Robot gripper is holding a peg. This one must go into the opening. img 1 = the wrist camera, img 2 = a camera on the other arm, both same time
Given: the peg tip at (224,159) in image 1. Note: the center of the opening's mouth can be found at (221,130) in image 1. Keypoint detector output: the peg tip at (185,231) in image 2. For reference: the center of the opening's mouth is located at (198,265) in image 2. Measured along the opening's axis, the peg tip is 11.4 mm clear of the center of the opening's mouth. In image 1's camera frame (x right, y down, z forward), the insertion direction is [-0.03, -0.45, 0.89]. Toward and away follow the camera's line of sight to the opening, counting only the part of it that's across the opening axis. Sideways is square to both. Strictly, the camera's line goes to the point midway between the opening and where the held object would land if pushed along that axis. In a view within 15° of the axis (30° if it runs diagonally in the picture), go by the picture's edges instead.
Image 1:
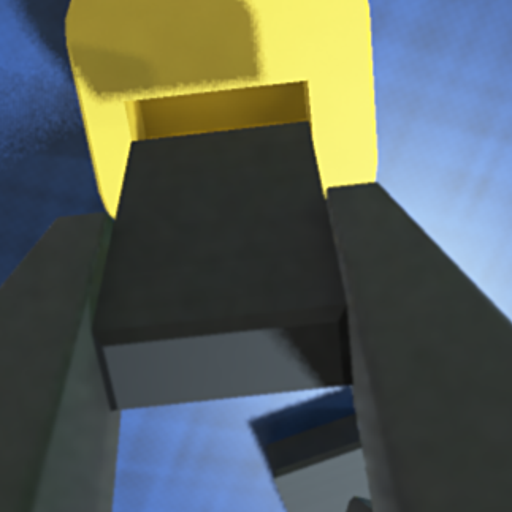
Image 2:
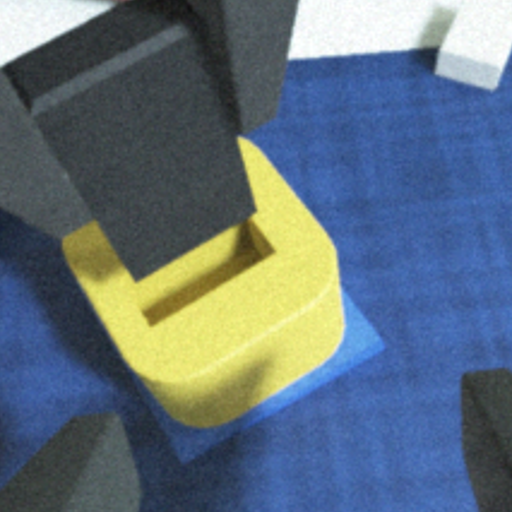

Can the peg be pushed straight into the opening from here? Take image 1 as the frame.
Yes. It's lined up and straight, so guide it straight in.
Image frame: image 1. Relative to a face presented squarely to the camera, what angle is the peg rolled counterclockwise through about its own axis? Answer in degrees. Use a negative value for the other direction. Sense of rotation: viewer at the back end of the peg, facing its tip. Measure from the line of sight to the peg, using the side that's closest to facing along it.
7
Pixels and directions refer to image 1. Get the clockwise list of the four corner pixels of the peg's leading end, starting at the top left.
(140,143), (300,125), (305,175), (150,192)
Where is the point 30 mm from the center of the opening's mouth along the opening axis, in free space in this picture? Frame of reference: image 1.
(221,227)
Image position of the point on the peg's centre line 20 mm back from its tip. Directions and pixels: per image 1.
(224,230)
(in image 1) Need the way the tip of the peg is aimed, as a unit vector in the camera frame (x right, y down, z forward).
[-0.03, -0.45, 0.89]
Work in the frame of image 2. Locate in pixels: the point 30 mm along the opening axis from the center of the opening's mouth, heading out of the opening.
(156,172)
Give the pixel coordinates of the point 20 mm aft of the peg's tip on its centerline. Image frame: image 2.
(155,164)
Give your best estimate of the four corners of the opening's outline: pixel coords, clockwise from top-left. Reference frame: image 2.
(118,277), (242,205), (277,252), (150,328)
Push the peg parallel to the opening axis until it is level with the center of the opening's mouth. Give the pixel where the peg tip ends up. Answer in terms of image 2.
(199,262)
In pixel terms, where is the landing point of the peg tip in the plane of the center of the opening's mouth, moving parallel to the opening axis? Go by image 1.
(224,127)
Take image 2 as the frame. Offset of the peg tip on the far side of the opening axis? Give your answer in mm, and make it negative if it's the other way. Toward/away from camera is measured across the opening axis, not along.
1
